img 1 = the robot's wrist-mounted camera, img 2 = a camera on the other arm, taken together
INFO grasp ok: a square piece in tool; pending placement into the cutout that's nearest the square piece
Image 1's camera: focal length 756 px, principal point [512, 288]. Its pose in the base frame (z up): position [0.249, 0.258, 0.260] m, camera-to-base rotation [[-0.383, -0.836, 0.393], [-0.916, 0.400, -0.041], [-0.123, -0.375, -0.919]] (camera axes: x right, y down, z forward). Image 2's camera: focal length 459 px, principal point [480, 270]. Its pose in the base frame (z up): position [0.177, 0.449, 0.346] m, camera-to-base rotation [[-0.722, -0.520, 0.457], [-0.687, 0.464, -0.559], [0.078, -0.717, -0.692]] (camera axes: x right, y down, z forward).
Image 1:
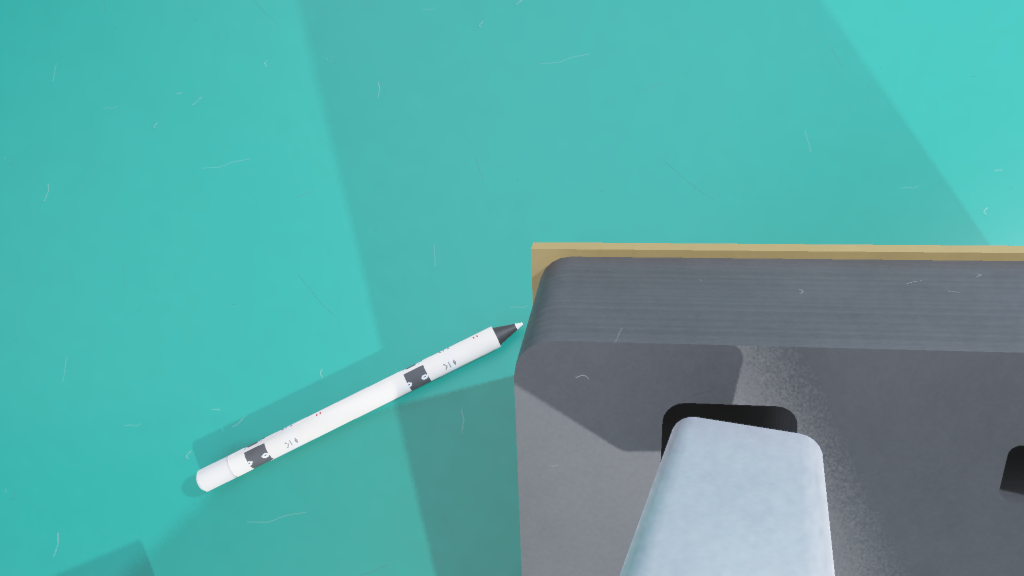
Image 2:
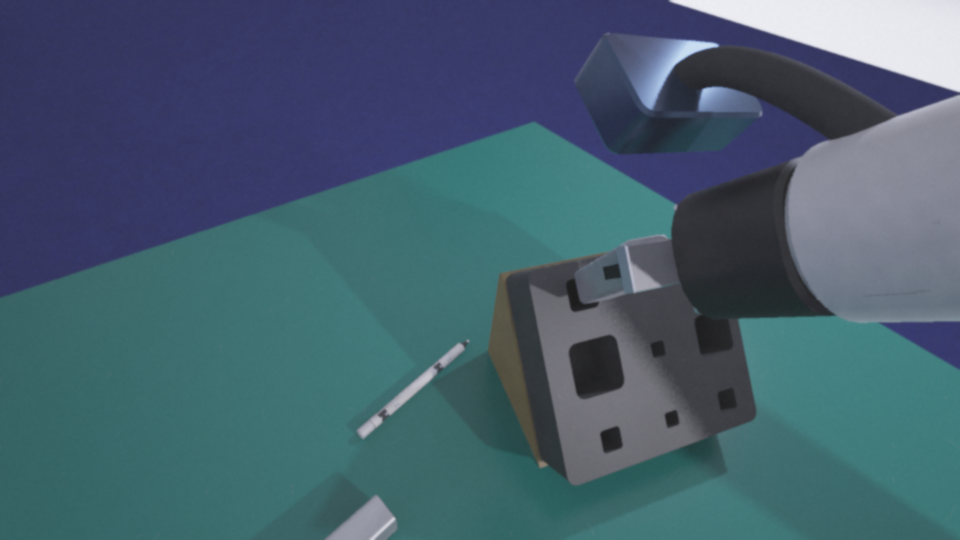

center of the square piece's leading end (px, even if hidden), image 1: [739, 490]
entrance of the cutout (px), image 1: [726, 460]
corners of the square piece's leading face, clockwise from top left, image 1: [675, 415], [822, 438], [804, 566], [665, 537]
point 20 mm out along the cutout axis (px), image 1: [742, 535]
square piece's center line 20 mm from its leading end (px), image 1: [730, 560]
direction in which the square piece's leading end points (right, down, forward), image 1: [0.33, -0.21, 0.92]
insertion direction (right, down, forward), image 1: [0.14, -0.36, 0.92]
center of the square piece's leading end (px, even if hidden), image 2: [593, 284]
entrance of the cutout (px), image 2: [582, 293]
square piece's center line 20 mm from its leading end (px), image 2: [603, 280]
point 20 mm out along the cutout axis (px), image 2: [598, 293]
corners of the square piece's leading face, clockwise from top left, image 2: [574, 271], [605, 266], [612, 297], [581, 303]
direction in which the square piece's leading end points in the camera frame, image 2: [-0.07, 0.17, 0.98]
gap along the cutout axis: 16.7 mm
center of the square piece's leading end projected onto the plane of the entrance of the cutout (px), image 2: [580, 285]
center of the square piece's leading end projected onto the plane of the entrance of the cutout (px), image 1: [726, 432]
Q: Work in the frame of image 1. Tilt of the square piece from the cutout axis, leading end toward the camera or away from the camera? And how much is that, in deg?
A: away, 11°
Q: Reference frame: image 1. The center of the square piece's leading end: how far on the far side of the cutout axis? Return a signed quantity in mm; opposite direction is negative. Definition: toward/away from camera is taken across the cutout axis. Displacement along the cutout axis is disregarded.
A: -5.7
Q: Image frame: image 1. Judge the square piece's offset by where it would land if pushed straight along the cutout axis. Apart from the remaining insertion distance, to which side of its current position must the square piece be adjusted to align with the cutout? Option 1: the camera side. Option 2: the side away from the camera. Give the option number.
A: 2
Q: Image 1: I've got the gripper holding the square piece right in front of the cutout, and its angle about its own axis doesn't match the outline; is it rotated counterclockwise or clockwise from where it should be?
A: It's rotated 2° clockwise from where it should be.
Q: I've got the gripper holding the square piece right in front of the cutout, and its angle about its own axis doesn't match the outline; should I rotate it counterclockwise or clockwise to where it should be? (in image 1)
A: Rotate it 2° counterclockwise.
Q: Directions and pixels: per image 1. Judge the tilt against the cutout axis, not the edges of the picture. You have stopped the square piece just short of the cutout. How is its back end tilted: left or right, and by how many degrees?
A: Left, 9°
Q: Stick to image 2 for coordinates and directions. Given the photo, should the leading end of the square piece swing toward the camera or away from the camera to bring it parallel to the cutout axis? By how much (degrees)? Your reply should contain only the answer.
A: toward, 13°
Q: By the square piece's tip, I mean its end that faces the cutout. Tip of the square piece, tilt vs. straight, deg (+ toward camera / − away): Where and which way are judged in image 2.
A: -13°
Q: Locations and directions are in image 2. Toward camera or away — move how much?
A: 1.3 mm away from the camera.
